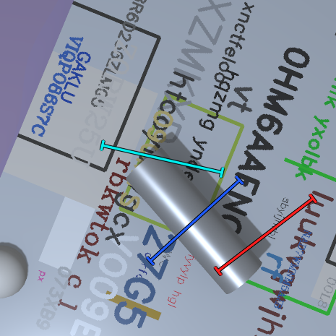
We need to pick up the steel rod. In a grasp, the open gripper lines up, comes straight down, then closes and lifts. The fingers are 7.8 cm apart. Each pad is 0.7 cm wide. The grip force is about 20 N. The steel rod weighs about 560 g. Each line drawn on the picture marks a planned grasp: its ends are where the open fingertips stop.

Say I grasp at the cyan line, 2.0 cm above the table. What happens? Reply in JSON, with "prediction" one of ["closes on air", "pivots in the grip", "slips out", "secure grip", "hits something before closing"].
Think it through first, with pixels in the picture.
Open fingertips: (102, 145) and (221, 172)
Way in: clear.
The fingers overlap it by 1.1 cm from their tips.
They meet a corner or a slope.
That's too steep for friction to hold.
Answer: {"prediction": "slips out"}
